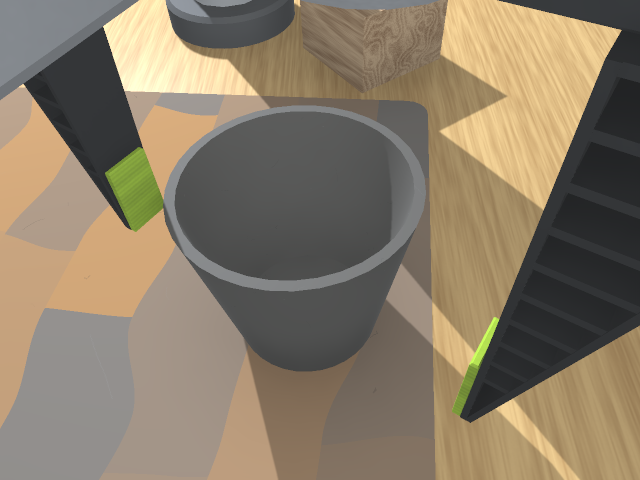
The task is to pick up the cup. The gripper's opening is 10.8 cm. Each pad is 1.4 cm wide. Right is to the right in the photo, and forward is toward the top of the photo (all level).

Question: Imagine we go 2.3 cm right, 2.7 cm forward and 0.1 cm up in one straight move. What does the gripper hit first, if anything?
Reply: The cup
